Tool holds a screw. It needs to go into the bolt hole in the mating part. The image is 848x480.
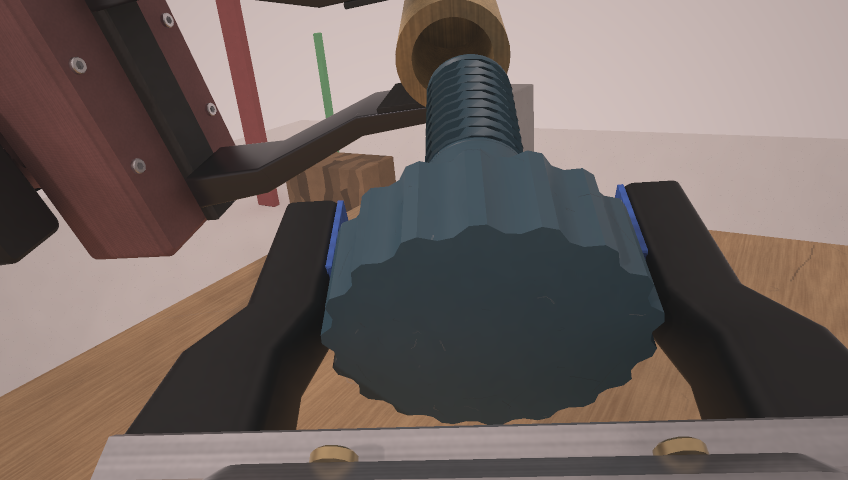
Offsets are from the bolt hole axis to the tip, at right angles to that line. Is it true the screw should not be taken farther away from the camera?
Yes
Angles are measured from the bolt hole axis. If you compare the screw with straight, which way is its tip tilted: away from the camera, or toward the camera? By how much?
Toward the camera, 8 degrees
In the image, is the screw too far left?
No
